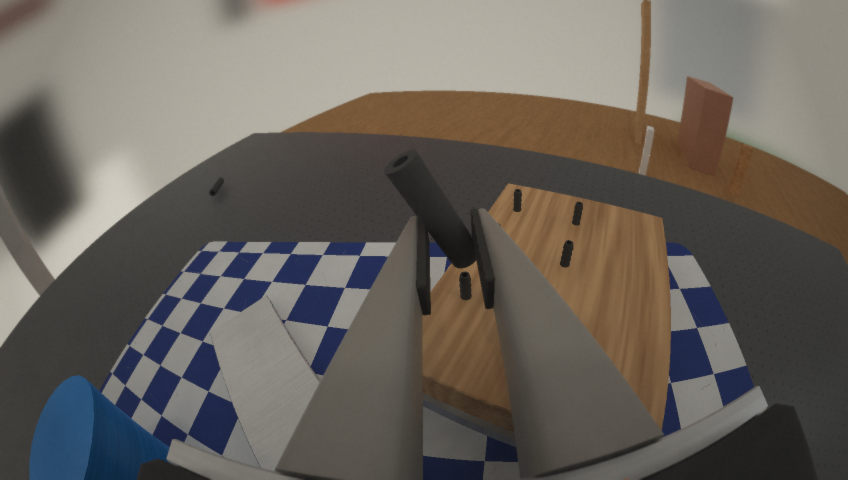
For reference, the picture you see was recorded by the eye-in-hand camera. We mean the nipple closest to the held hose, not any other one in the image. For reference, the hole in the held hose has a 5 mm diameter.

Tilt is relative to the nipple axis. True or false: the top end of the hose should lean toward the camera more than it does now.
False

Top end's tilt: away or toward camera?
toward

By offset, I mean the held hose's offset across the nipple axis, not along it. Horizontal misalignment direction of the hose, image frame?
right

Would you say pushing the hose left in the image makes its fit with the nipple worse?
No

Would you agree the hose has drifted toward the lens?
Yes

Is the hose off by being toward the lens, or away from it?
Toward the lens, 4.2 mm.

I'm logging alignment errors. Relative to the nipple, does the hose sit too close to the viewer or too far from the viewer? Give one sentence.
It sits too close to the viewer.

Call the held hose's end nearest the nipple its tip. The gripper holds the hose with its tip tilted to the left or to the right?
The tip is tilted to the right.

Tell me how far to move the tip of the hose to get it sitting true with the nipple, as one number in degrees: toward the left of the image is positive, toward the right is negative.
22.8°

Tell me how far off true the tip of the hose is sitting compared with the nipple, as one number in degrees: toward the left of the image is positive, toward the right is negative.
-22.8°
